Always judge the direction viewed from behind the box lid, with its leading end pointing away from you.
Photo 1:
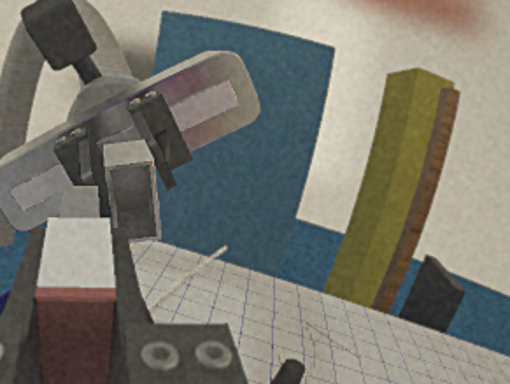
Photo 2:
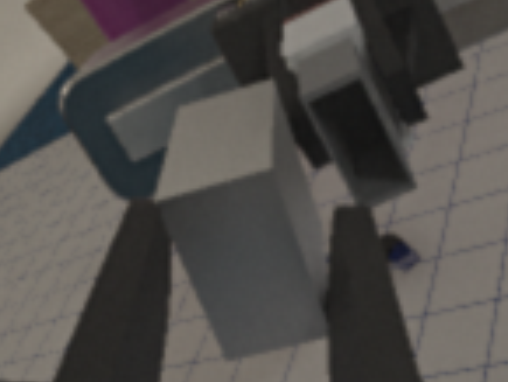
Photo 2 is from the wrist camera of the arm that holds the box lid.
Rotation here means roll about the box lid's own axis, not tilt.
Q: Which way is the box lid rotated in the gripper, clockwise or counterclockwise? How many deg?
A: counterclockwise, 19.6 deg
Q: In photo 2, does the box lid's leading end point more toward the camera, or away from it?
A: away
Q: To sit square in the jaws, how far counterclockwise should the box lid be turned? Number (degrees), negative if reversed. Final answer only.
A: -19.6
